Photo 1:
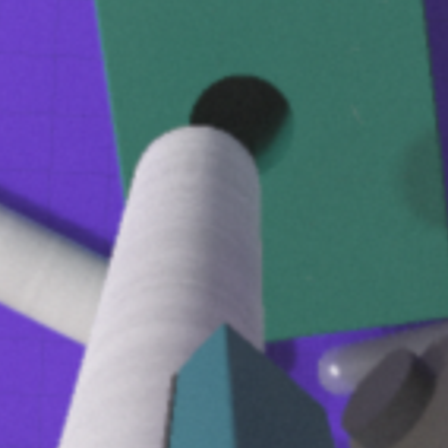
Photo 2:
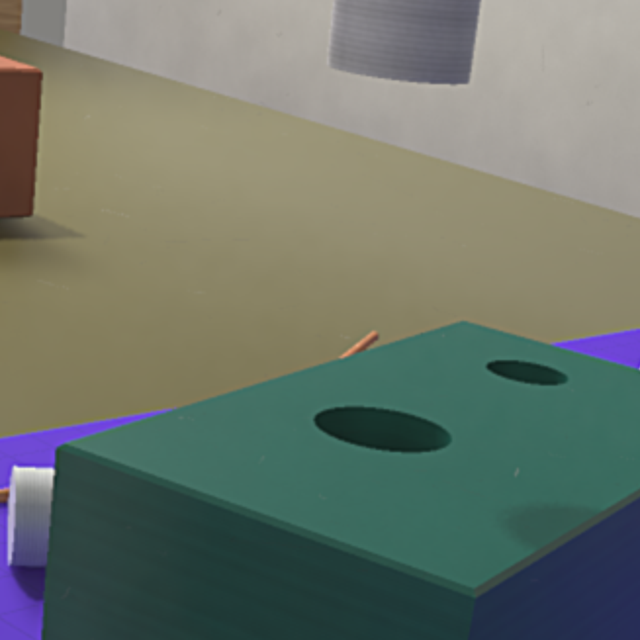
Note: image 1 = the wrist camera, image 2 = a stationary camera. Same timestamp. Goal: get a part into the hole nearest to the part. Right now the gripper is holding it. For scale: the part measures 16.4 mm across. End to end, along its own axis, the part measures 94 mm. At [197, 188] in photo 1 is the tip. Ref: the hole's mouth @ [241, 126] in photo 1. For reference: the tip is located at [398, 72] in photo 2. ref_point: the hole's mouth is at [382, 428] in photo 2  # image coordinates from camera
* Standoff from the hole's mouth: 40 mm
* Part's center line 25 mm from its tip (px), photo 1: [189, 251]
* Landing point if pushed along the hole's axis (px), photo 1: [201, 117]
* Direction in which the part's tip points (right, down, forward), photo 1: [0.00, -0.17, 0.98]
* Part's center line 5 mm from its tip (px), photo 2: [404, 27]
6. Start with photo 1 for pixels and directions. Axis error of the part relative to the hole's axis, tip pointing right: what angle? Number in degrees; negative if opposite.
1
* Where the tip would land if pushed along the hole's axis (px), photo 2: [348, 411]
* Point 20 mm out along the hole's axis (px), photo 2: [408, 264]
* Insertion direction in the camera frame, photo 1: [-0.02, -0.16, 0.99]
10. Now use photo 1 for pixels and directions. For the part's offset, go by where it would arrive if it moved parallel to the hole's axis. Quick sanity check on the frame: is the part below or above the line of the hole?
Above
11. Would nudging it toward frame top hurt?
Yes
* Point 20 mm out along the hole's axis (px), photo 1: [243, 158]
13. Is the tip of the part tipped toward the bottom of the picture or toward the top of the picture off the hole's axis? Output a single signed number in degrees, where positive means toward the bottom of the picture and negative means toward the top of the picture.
-1
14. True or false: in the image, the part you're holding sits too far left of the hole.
True
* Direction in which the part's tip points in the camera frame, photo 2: [-0.11, 0.92, 0.38]
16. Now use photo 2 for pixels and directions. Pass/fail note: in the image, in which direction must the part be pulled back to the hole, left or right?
Right
